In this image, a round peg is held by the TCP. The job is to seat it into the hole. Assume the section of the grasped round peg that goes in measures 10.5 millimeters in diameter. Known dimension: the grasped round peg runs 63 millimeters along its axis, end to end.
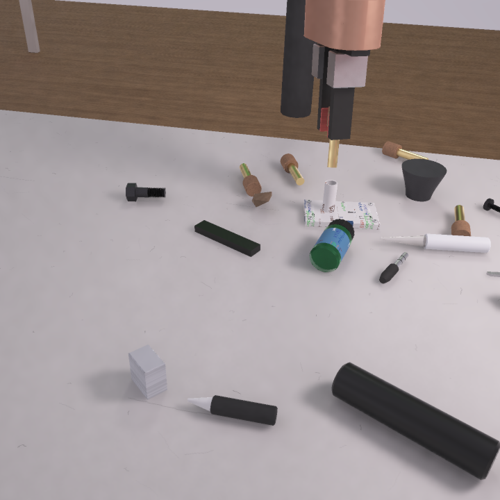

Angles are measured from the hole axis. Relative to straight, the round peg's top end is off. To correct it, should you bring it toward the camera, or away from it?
toward
